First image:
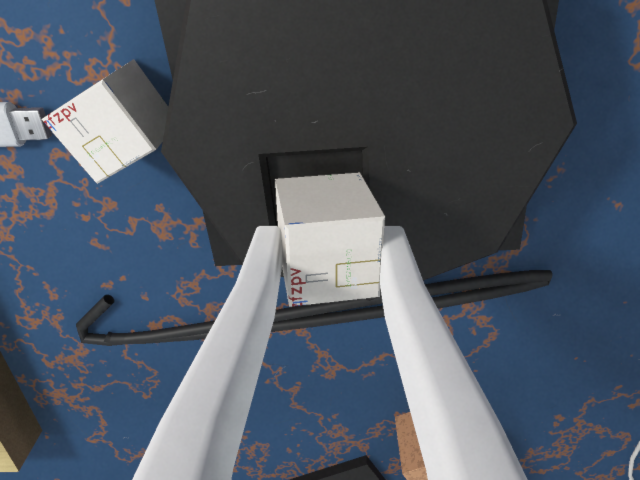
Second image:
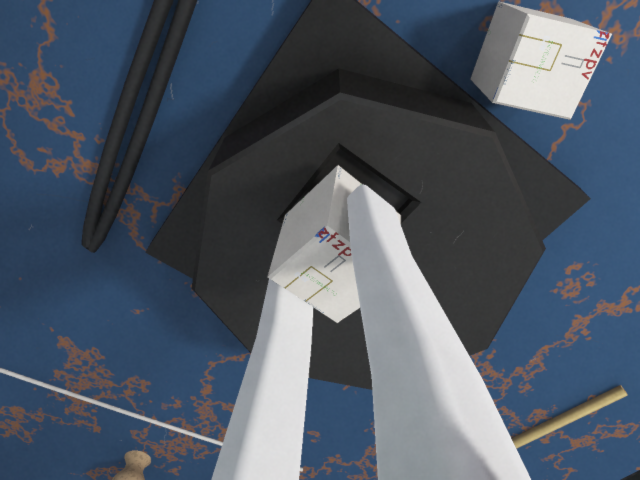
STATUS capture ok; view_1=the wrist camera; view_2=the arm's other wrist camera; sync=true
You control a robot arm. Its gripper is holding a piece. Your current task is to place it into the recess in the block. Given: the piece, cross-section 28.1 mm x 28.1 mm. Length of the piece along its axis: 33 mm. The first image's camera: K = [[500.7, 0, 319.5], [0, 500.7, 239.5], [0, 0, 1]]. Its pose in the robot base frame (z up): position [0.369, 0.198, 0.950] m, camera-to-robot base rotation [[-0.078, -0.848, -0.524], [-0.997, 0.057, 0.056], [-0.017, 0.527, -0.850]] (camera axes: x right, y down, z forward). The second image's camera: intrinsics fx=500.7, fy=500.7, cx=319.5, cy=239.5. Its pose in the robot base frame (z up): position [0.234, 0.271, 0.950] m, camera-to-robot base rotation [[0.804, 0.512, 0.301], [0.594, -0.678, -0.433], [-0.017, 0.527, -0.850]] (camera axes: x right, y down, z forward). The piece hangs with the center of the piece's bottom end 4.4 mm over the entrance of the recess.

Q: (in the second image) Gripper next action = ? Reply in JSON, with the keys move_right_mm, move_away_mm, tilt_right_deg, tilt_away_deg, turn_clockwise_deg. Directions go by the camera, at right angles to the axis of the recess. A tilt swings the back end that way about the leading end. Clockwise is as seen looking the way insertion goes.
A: {"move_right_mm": 2.1, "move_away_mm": 1.7, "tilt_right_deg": 7, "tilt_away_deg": -8, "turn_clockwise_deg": -4}
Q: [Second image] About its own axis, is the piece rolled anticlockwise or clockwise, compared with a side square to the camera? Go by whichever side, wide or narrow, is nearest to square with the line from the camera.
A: clockwise
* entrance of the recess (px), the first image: (317, 199)
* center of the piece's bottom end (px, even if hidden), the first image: (318, 212)
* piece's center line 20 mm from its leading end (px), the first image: (328, 242)
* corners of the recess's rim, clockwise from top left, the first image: (265, 159), (362, 152), (365, 236), (277, 241)
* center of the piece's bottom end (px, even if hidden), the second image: (342, 213)
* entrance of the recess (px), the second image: (348, 211)
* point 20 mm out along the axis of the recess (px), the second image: (349, 241)
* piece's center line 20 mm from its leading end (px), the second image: (336, 251)
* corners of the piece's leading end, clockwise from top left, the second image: (289, 213), (338, 166), (396, 213), (345, 254)
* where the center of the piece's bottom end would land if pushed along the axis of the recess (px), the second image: (341, 207)
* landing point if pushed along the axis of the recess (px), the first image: (318, 206)
